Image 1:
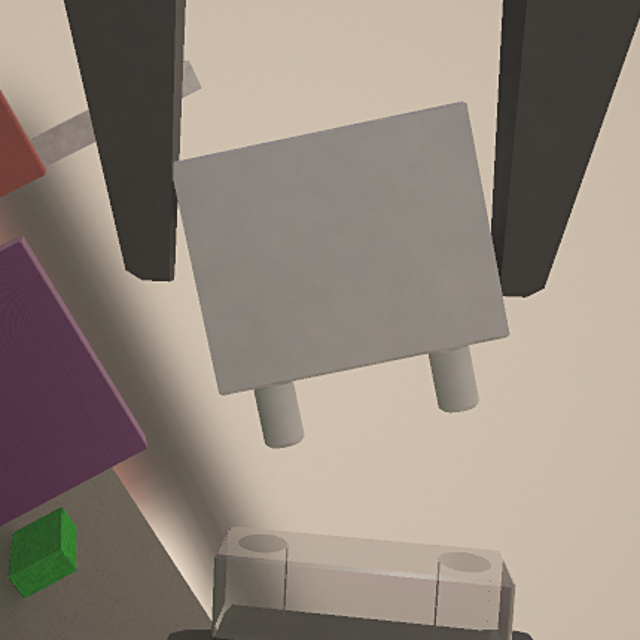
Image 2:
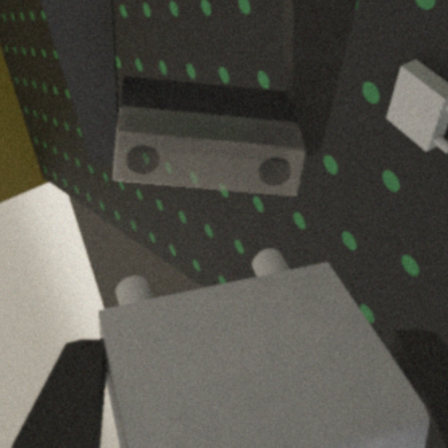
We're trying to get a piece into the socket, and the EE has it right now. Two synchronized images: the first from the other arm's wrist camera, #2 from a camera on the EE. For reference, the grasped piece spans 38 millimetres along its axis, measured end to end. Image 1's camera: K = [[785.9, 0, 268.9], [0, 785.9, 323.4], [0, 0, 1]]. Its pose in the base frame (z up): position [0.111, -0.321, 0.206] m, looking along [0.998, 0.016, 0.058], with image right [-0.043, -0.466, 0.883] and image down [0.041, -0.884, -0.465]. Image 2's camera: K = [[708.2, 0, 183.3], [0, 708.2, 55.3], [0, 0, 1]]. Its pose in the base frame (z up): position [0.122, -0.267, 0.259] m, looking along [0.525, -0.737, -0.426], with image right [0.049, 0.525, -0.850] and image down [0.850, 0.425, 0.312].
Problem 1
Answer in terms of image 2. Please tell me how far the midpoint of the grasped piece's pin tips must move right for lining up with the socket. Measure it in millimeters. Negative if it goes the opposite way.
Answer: +3.0
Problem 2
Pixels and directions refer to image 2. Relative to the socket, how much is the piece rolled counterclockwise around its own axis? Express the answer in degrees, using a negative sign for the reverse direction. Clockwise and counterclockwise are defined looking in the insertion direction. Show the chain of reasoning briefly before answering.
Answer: Across its leading end, its midline runs from x=115, y=289 to x=279, y=256
Matched to the socket, that would run from x=116, y=280 to x=278, y=264
So it's rolled about 8° counterclockwise
=> +8
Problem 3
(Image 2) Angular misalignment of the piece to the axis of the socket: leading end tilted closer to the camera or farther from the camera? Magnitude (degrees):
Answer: Closer, 2 degrees
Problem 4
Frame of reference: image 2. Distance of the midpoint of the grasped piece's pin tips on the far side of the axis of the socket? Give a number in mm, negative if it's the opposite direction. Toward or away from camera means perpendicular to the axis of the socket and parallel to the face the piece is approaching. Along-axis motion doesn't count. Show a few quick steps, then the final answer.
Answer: Image 2: leading end at x=200, y=272, socket at x=209, y=165
Image 1: leading end at x=372, y=426, socket at x=362, y=552
Let g be the gap along the axis, d the offset away from image 2's camera, and s the offset to the right in image 2
s ≈ -3.0 mm
In image 2 it looks 17.4 mm out along the axis: 0.54 g + 0.84 d + 0.02 s = 17.4
In image 1 it looks 16.1 mm out along the axis: 0.93 g + 0.35 d - 0.07 s = 16.1
Solving: g = 12.2 mm, d = 12.9 mm
=> +12.9
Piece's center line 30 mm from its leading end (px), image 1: x=327, y=202
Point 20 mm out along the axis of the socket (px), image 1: x=372, y=383
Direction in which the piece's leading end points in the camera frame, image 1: [0.20, 0.98, 0.07]
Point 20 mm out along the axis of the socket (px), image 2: x=216, y=238
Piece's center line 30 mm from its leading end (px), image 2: x=266, y=427
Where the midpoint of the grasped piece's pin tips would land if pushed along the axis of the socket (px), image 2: x=197, y=227
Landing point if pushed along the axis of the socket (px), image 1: x=367, y=515
